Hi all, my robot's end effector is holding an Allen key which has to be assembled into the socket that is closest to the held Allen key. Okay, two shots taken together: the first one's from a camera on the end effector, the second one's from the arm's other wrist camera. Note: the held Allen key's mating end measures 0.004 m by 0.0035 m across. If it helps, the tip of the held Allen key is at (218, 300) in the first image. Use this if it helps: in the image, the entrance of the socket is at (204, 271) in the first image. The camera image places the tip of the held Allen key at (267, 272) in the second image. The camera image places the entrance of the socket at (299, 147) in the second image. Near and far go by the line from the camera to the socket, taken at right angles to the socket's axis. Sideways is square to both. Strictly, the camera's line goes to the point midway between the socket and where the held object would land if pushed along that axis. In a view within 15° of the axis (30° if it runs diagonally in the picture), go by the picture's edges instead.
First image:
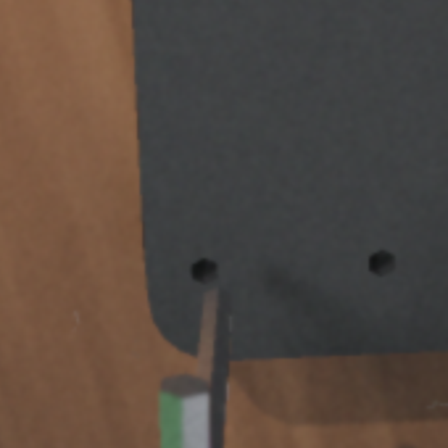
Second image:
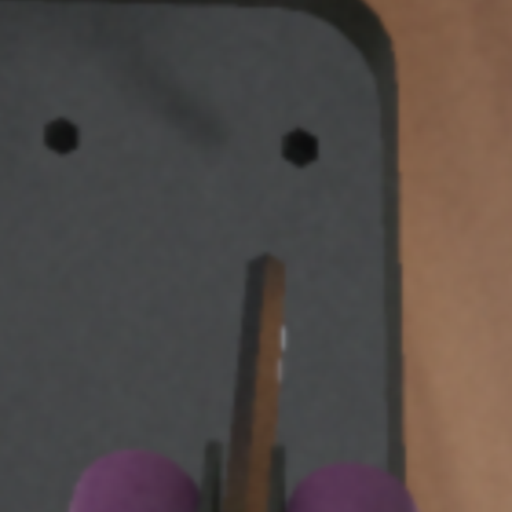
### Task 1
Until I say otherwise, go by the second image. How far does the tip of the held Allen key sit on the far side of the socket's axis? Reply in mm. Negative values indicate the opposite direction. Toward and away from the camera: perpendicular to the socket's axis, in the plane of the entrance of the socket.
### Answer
5

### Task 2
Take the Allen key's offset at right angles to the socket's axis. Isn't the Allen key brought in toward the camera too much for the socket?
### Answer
No

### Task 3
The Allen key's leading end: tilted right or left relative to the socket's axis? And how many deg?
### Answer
Left, 9 degrees

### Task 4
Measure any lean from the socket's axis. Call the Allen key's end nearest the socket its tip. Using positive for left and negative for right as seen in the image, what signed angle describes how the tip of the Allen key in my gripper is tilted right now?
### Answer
9°

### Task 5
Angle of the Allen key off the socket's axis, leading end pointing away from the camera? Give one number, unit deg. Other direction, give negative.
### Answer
-1

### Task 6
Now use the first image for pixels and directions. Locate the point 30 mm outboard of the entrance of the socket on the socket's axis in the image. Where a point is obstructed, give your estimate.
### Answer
(226, 391)

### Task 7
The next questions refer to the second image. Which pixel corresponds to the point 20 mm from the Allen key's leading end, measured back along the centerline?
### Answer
(258, 379)

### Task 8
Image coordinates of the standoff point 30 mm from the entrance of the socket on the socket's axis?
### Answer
(247, 247)

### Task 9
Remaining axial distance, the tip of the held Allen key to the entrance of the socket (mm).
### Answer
19 mm

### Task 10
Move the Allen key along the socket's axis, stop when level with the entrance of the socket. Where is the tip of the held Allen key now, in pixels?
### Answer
(298, 206)

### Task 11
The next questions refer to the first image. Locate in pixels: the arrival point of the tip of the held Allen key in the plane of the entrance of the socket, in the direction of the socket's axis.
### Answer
(205, 231)

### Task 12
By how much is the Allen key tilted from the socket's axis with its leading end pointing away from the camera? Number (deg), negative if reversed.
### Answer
6

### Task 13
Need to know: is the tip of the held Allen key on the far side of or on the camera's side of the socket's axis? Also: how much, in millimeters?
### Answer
Camera's side, 6 mm

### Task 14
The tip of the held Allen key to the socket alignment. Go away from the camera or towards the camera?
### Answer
Away
